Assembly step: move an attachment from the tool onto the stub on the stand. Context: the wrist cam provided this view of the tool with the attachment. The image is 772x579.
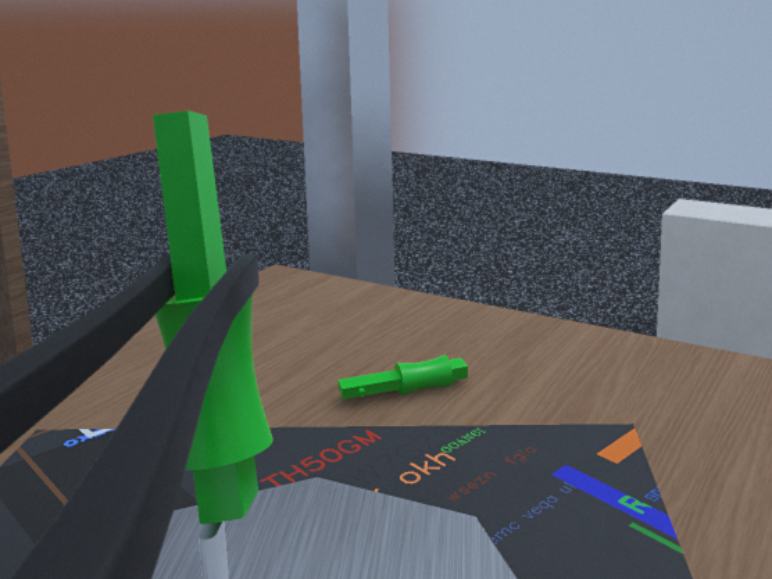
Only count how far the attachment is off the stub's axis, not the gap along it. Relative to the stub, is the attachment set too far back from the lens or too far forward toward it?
Too far back from the lens, 1 mm.
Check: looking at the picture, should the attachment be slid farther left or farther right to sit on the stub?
Farther left
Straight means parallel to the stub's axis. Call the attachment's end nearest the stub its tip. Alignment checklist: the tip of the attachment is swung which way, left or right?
right
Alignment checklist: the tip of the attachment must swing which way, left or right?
left
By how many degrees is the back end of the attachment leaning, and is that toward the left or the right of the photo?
3°, toward the left.
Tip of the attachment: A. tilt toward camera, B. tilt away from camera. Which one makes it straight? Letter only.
B
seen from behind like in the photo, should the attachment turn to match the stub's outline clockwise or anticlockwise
clockwise
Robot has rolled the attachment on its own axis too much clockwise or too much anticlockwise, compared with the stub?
anticlockwise
